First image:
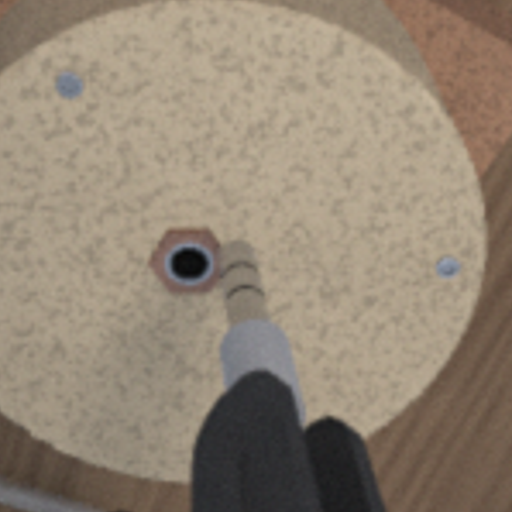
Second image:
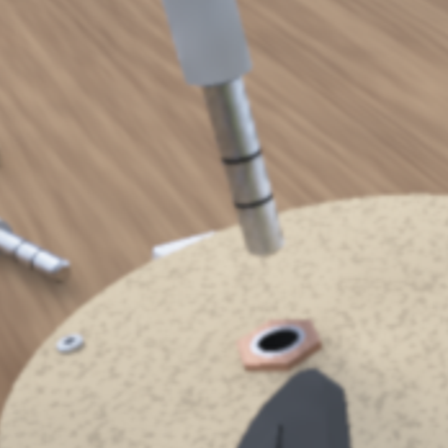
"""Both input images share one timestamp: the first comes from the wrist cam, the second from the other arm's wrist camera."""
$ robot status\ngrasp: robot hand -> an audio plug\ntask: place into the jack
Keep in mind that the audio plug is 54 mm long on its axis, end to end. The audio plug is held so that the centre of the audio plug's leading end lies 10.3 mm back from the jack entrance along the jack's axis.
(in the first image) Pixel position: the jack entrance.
(189, 263)
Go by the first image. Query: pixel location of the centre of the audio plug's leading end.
(235, 253)
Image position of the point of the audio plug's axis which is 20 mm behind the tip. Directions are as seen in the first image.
(247, 314)
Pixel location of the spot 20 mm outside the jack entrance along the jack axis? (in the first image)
(191, 326)
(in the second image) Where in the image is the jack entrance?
(278, 340)
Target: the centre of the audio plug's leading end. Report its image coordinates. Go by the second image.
(267, 251)
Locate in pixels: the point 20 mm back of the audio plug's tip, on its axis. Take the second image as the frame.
(235, 135)
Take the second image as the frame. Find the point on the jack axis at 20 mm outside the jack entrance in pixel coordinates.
(245, 231)
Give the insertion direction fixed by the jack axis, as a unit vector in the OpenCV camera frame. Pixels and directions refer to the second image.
[0.16, 0.81, 0.57]
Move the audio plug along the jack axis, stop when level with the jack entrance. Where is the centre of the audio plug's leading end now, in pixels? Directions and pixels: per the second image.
(282, 304)
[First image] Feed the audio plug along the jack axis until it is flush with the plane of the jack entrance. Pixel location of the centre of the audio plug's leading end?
(232, 223)
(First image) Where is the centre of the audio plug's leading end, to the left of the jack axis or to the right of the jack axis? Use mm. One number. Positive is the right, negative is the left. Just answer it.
8.1
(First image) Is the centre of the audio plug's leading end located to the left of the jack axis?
No
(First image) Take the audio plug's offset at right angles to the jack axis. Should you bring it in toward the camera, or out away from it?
Out away from it
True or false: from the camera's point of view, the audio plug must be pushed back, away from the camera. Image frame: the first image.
True
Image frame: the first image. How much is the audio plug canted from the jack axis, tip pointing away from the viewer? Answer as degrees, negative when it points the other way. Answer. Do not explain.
2
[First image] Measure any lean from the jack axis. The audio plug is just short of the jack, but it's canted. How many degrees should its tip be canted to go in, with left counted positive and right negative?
-3°
